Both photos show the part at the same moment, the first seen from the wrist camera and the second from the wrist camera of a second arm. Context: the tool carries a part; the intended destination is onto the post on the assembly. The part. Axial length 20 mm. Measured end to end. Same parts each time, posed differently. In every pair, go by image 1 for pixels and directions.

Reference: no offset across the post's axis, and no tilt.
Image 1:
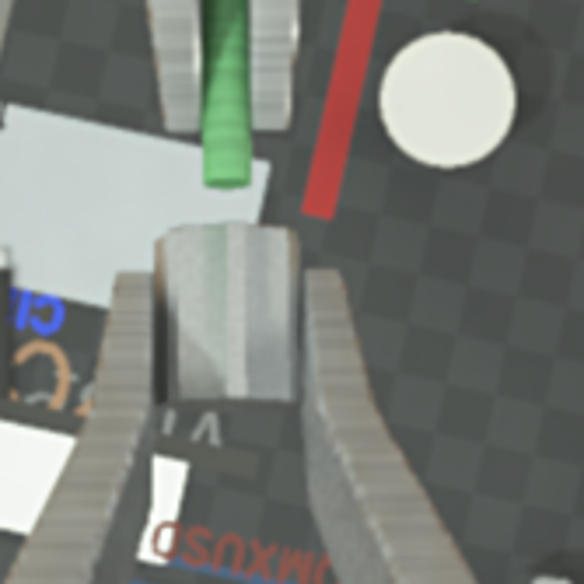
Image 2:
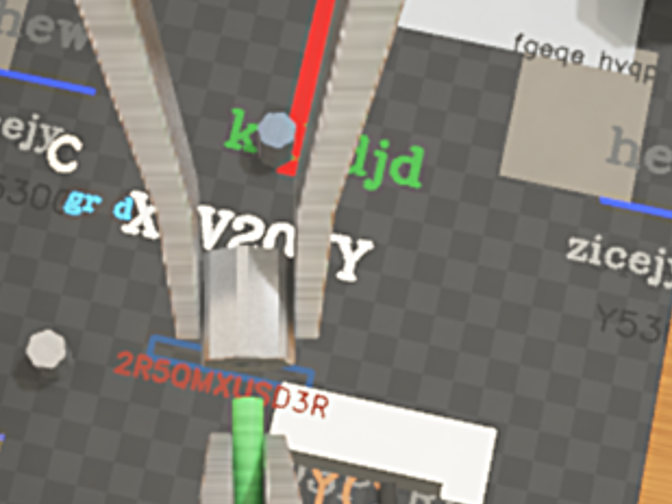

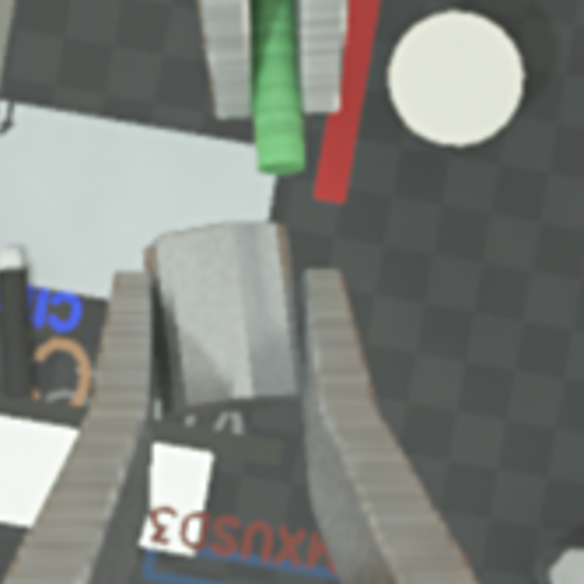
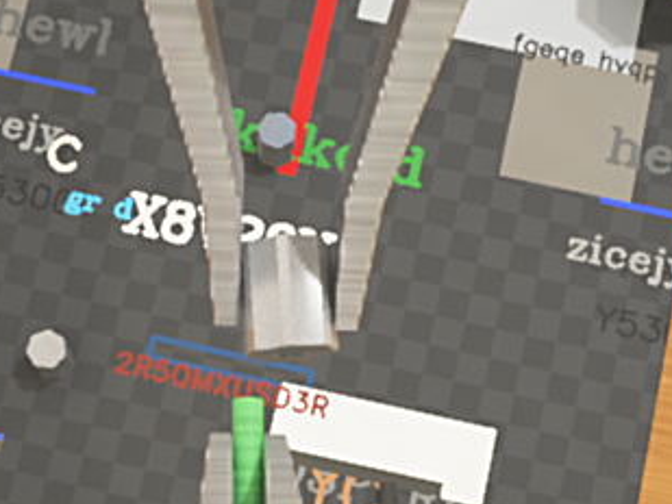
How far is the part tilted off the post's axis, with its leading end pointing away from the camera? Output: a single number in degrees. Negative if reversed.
-0.5
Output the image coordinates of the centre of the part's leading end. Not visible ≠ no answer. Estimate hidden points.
(216, 238)
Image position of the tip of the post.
(281, 168)
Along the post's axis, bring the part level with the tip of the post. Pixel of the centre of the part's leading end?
(212, 170)

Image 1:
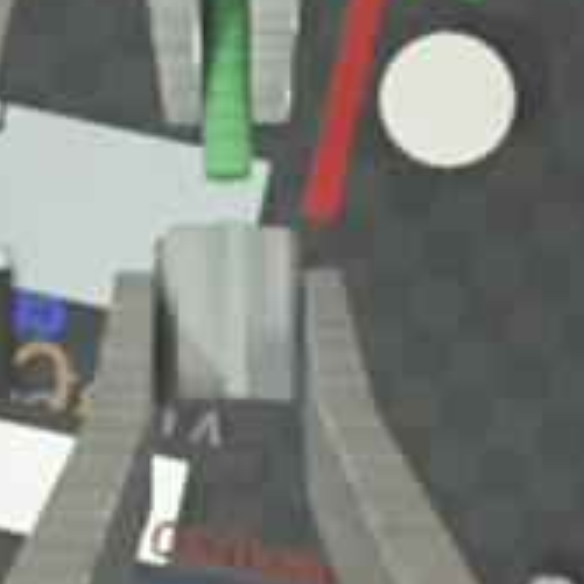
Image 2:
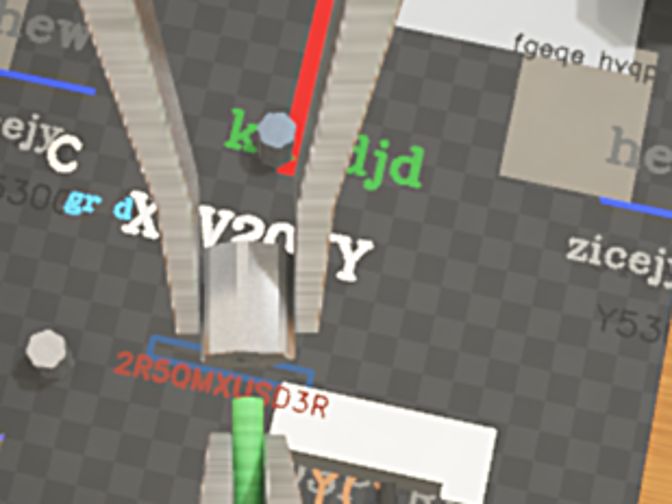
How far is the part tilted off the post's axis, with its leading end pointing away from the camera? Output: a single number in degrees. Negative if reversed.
-0.2
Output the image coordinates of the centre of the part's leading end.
(227, 238)
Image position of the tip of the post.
(227, 176)
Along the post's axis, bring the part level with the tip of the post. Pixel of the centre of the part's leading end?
(227, 176)

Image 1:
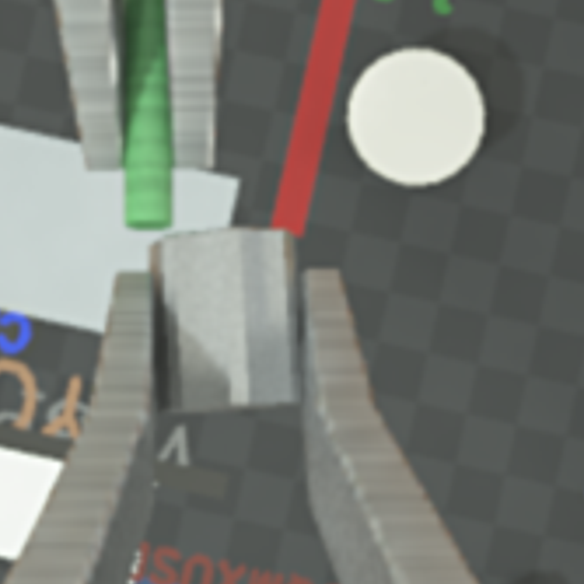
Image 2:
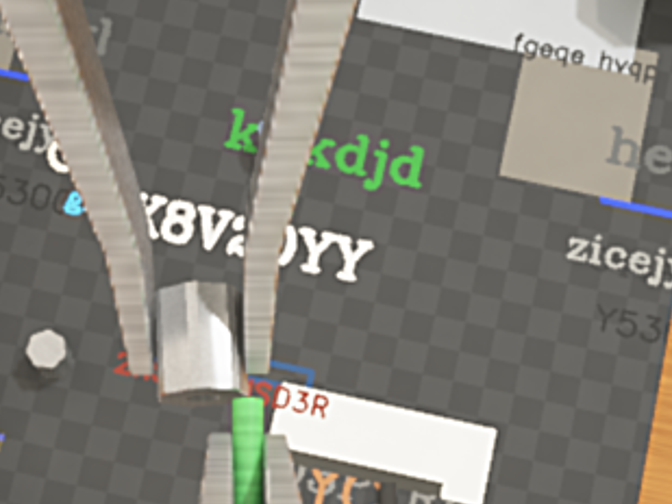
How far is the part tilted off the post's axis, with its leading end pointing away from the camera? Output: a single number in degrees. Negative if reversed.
-3.9
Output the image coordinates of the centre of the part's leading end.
(222, 239)
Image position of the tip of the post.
(149, 225)
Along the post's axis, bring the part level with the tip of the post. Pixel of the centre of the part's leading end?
(222, 231)

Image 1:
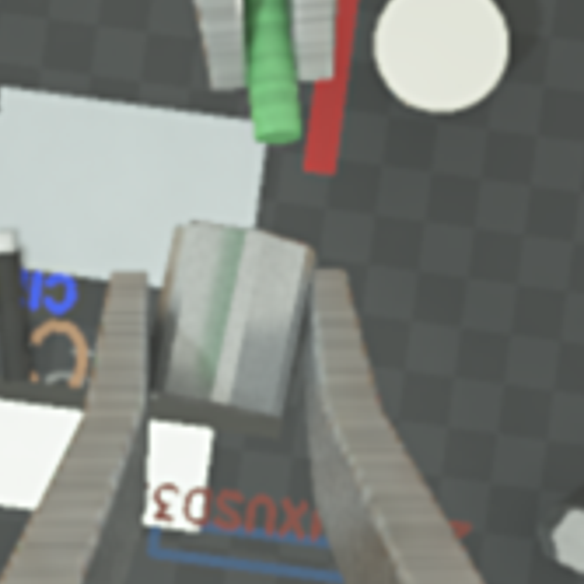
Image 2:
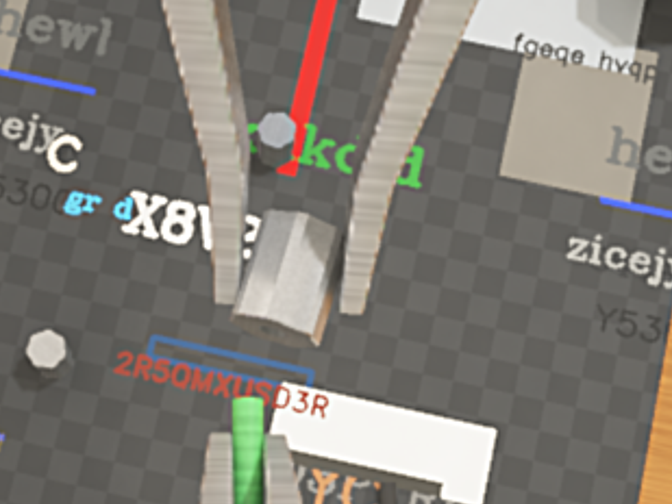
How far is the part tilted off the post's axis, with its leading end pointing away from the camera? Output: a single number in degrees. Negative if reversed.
-1.0
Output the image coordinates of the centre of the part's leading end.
(248, 240)
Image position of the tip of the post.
(278, 137)
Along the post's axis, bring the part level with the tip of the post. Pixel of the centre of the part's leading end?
(237, 138)

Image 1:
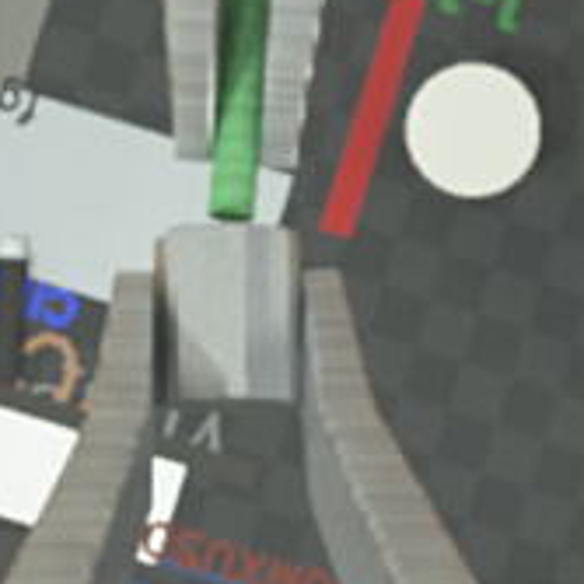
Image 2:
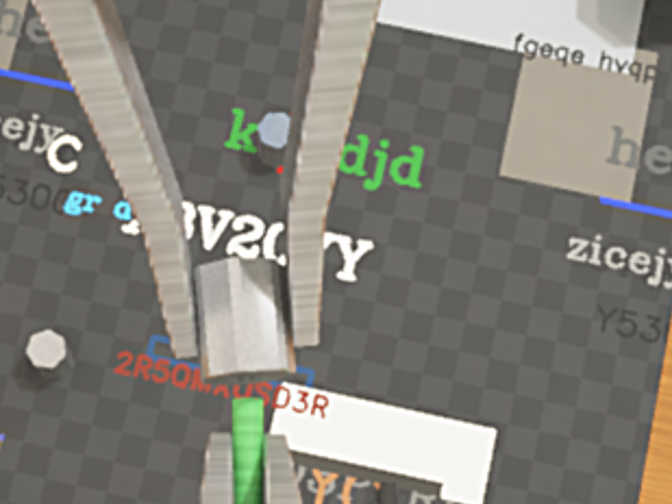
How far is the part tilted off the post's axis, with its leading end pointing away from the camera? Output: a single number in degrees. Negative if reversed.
0.4
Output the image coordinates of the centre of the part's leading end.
(227, 238)
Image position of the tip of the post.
(231, 217)
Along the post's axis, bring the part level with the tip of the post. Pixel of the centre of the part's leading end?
(230, 209)
